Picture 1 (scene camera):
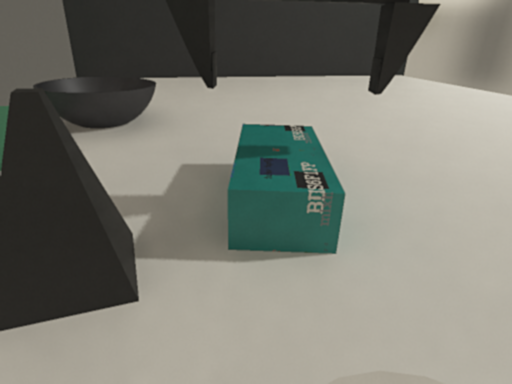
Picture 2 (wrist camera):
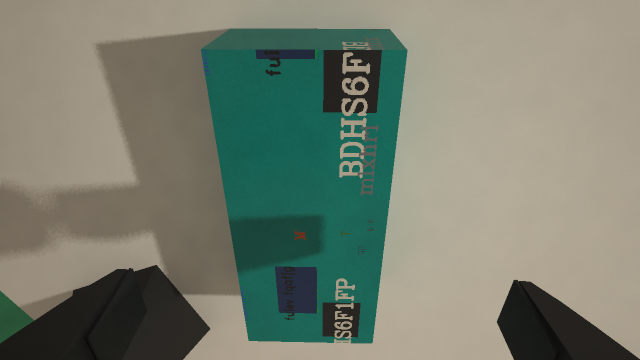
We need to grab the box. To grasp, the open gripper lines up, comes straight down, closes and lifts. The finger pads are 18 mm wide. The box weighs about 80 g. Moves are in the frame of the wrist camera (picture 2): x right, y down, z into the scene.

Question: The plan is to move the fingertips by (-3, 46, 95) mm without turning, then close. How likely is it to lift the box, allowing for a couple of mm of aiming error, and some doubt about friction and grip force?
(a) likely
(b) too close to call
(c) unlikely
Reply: b
